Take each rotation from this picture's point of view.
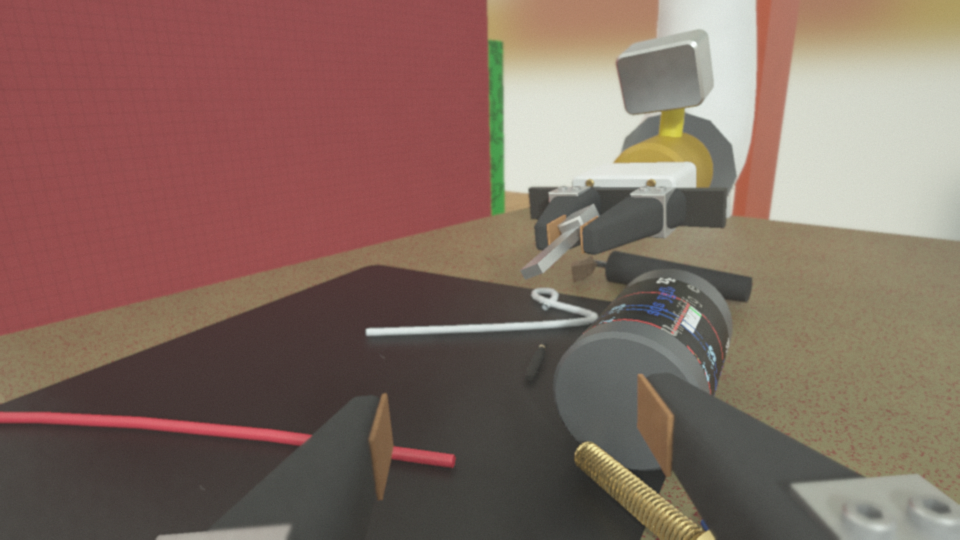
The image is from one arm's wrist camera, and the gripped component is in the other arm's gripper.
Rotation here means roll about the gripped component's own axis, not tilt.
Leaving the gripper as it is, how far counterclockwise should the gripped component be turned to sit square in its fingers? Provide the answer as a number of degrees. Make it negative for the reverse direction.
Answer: -23
